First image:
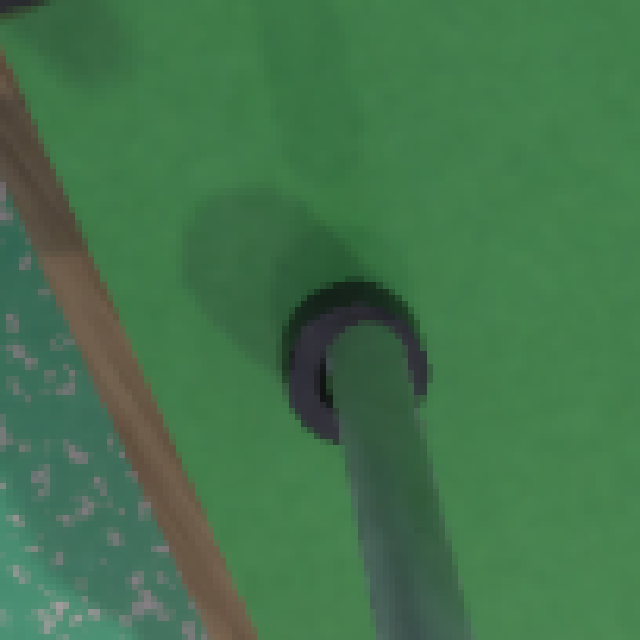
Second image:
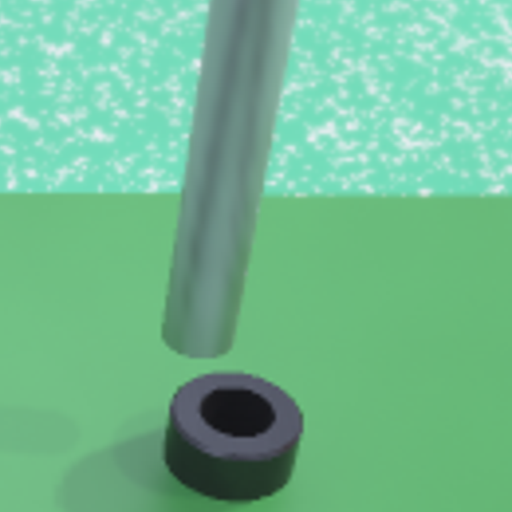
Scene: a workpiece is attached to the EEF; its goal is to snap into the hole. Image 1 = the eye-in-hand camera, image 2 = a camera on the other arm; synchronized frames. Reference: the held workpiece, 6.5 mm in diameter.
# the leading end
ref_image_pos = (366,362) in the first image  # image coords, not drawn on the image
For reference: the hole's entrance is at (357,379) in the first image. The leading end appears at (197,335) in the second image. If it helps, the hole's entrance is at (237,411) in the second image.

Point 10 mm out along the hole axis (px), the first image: (368,432)
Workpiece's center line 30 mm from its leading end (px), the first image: (404,539)
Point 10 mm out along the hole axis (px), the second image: (255,324)
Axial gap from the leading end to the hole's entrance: 7 mm
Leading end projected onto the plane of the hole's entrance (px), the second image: (186,400)
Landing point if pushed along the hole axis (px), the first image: (358,324)
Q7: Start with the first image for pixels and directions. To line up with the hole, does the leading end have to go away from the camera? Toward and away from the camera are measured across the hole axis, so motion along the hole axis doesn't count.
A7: Yes
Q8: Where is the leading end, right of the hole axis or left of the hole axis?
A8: Right
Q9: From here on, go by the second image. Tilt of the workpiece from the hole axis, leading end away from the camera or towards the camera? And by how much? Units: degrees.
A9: 0 degrees
